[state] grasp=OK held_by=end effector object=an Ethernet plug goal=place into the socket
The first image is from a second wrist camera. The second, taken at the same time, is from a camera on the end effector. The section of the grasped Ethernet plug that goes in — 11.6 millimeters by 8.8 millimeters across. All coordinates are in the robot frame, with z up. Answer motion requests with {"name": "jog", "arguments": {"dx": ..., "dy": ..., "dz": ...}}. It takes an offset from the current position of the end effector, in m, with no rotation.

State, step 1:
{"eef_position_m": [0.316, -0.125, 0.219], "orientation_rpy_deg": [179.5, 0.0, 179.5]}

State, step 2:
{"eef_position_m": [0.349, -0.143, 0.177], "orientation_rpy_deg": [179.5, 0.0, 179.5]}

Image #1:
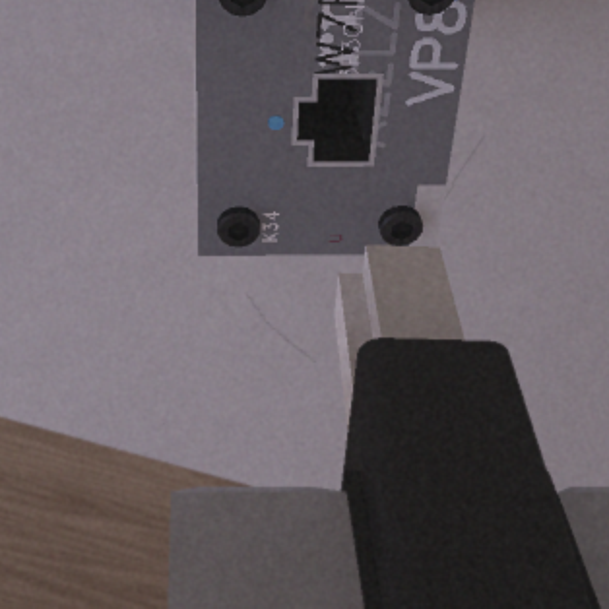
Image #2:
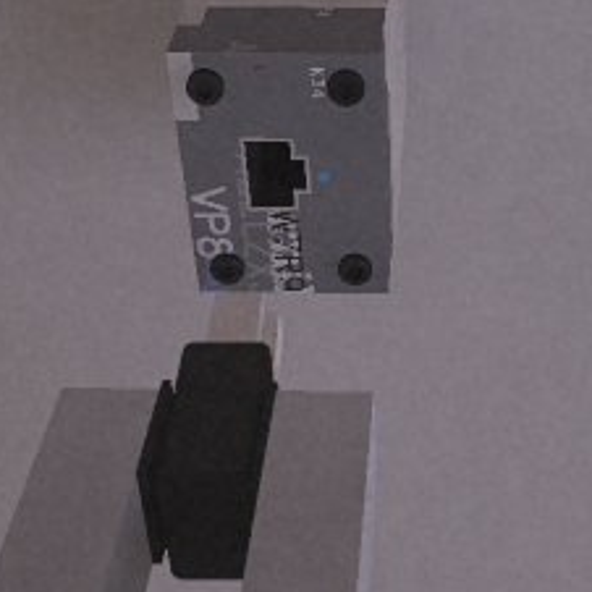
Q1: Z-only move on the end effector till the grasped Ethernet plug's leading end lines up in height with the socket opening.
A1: {"name": "jog", "arguments": {"dx": 0.000, "dy": 0.000, "dz": -0.036}}

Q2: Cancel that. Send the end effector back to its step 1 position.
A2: {"name": "jog", "arguments": {"dx": -0.033, "dy": 0.018, "dz": 0.042}}

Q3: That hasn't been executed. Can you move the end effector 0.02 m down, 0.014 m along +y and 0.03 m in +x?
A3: {"name": "jog", "arguments": {"dx": 0.030, "dy": 0.014, "dz": -0.020}}
